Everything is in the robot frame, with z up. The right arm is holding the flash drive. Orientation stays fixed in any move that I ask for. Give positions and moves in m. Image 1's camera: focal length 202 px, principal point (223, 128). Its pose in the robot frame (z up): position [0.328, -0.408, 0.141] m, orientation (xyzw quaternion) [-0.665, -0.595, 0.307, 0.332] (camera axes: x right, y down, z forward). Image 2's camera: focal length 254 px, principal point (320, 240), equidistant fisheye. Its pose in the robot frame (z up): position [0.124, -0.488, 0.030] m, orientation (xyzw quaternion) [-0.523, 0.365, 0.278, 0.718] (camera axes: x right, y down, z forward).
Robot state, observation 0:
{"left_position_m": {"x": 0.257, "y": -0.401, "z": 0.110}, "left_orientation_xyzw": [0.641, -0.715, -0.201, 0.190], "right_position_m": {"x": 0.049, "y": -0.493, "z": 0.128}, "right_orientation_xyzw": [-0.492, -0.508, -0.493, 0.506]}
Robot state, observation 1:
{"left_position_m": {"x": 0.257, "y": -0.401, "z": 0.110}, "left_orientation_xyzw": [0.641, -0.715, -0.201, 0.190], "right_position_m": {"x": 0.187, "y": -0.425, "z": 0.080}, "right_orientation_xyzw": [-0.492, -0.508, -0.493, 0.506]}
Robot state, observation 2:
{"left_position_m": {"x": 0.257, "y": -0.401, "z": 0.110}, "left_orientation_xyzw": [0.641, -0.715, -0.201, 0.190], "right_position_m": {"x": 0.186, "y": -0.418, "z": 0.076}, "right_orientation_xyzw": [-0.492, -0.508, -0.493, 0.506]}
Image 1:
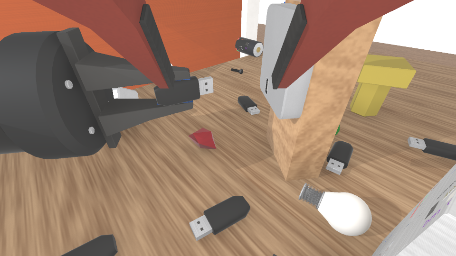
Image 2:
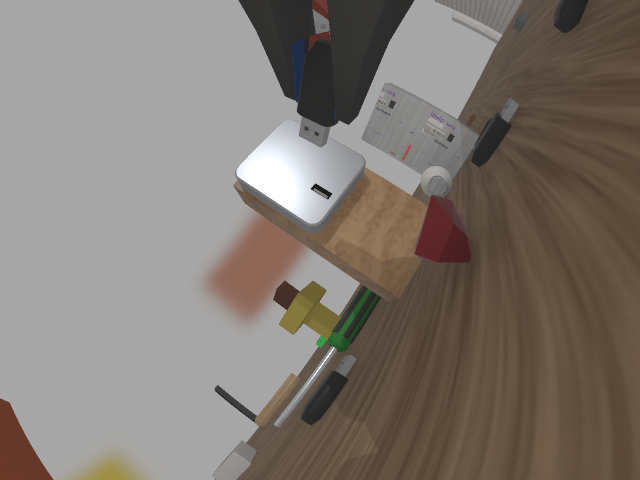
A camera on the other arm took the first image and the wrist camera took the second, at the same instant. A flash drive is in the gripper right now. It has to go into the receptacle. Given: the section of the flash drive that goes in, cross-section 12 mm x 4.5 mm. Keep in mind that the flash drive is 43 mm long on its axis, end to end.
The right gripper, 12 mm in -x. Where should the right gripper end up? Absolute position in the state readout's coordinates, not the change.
{"x": 0.174, "y": -0.418, "z": 0.076}
